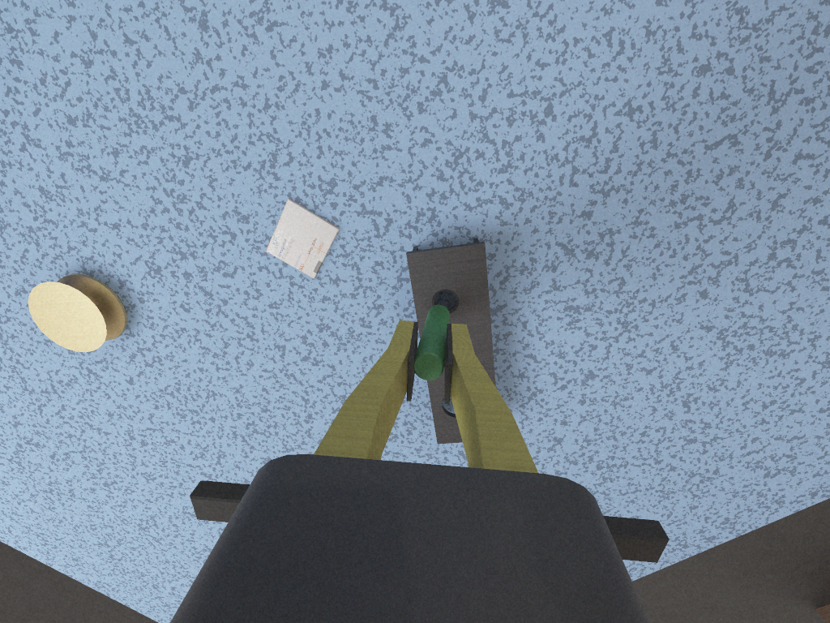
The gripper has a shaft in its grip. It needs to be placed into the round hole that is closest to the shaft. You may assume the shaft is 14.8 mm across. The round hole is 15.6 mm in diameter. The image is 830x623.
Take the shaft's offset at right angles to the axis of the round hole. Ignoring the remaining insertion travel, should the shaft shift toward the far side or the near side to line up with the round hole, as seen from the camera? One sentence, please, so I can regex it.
It should shift toward the near side.

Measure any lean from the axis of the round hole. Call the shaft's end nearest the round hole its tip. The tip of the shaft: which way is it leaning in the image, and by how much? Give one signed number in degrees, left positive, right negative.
-3°

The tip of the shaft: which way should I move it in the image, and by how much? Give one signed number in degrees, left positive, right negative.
3°

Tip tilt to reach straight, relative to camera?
6° toward the camera.

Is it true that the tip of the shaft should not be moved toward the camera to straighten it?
No

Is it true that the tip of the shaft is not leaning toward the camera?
Yes

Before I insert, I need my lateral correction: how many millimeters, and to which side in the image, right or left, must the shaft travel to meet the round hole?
5 mm, right

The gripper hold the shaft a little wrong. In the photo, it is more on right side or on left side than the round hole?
Left side
